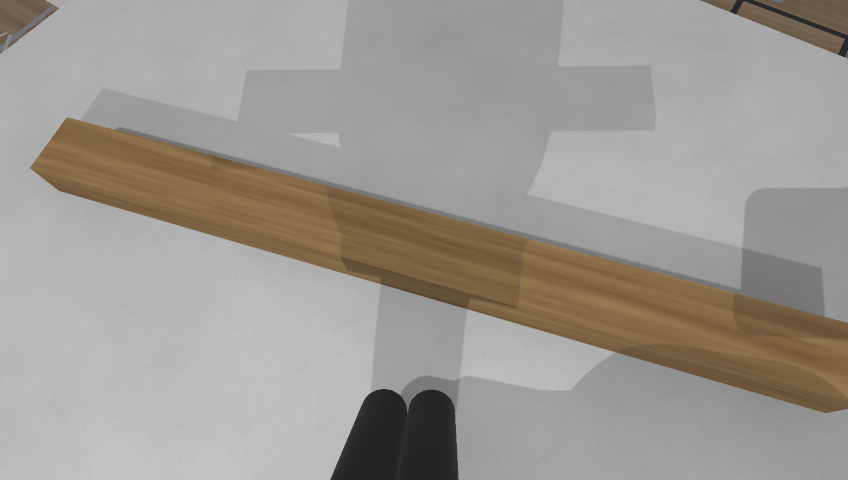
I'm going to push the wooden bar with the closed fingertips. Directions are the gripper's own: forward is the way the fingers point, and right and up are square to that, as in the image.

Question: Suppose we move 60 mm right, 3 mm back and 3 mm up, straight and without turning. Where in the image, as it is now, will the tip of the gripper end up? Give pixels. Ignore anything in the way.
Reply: [628, 421]

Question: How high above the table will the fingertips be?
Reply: 15 mm

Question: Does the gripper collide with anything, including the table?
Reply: No

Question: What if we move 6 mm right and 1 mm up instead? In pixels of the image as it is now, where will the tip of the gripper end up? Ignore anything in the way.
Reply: [430, 424]

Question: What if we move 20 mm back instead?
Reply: [403, 459]

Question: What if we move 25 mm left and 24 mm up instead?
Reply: [319, 341]
